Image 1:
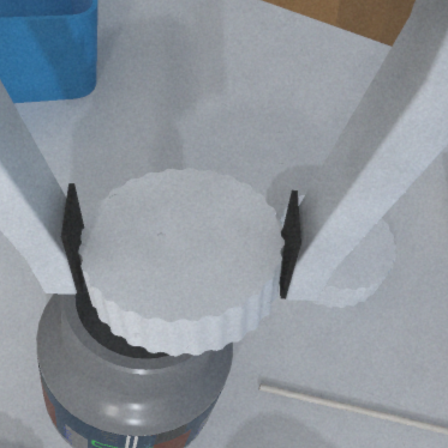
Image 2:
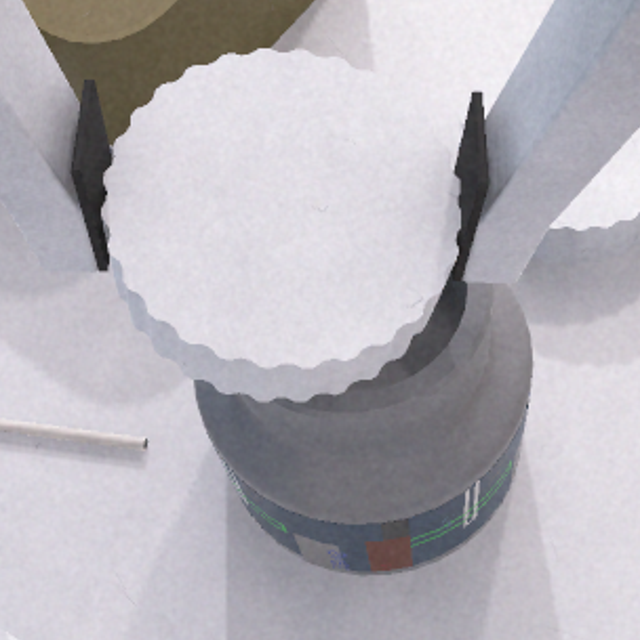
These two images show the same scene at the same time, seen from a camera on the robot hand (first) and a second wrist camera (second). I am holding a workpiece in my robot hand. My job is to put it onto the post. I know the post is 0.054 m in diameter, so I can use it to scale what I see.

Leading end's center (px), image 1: (184, 275)
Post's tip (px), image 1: (143, 298)
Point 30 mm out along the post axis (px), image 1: (151, 245)
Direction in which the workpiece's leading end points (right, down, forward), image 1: [0.02, 0.56, 0.82]
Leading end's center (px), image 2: (279, 244)
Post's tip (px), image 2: (350, 287)
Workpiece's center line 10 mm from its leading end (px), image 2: (282, 218)
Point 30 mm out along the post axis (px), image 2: (336, 198)
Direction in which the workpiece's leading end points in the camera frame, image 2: [-0.09, 0.37, 0.92]
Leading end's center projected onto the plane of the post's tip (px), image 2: (291, 289)
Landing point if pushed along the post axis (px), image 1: (177, 301)

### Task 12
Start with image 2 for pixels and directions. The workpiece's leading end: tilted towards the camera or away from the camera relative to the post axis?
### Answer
Away

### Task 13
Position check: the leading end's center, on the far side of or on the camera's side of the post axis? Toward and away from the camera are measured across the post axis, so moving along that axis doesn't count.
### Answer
Far side

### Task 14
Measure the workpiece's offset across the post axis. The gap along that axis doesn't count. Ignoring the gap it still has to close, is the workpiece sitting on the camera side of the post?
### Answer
No

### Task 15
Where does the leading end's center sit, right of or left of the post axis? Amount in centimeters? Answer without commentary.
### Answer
1.11 cm left

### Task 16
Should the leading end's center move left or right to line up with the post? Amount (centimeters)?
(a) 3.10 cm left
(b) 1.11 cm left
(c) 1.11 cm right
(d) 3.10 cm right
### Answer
c

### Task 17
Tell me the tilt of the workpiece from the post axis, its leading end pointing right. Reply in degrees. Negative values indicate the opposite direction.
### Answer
-9

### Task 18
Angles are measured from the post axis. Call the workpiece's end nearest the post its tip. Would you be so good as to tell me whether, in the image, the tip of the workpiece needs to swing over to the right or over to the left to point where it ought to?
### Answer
It needs to swing 9° over to the right.

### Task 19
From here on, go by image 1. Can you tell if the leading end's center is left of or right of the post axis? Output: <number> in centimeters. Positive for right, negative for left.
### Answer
1.12
